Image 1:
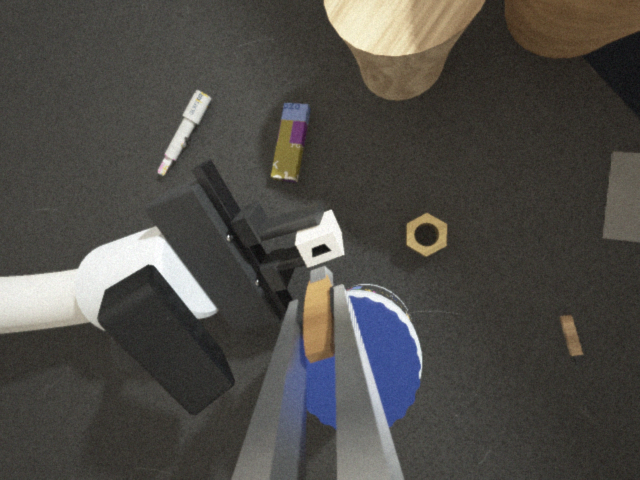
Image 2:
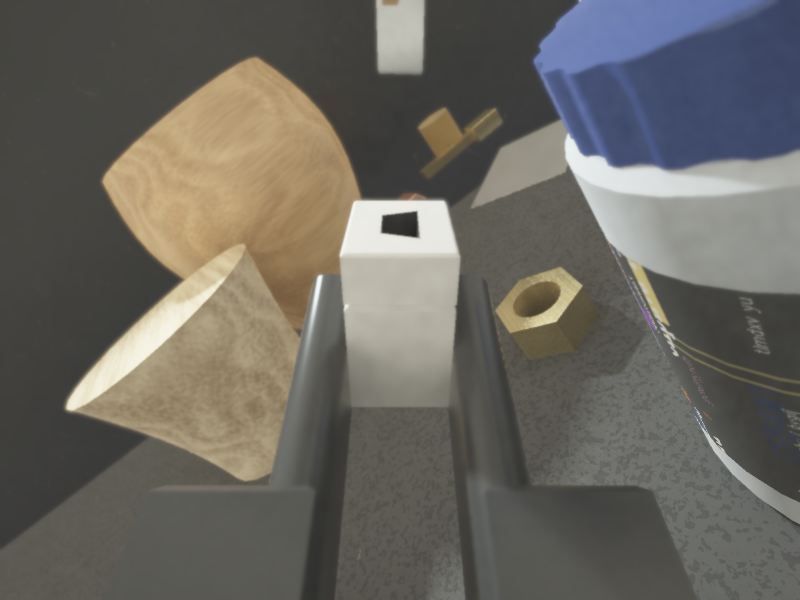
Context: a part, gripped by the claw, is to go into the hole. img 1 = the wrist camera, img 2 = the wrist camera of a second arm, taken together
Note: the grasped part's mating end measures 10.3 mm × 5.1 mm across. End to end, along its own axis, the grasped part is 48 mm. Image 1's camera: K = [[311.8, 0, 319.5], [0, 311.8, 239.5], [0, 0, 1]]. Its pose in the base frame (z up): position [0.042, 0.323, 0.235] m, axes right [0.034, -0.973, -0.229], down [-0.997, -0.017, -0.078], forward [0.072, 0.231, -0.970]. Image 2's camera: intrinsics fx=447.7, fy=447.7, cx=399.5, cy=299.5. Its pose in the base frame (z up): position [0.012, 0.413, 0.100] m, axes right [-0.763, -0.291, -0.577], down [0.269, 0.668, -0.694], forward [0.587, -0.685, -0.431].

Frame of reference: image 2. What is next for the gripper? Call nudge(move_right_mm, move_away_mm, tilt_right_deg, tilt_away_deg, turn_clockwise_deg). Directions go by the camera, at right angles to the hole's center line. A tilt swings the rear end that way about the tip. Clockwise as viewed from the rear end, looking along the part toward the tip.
nudge(0.0, 0.0, 0, 0, 0)
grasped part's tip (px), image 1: (320, 272)
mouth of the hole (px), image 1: (320, 250)
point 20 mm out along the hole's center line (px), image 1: (320, 272)
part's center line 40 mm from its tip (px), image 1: (320, 338)
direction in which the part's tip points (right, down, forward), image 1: [0.00, -0.47, 0.88]
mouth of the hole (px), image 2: (400, 223)
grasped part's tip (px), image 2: (399, 70)
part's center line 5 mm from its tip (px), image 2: (399, 23)
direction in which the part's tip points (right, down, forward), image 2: [0.00, 0.85, 0.52]
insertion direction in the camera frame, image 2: [0.00, 0.85, 0.52]
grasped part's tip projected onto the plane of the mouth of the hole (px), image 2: (399, 223)
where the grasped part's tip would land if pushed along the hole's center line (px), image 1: (320, 250)
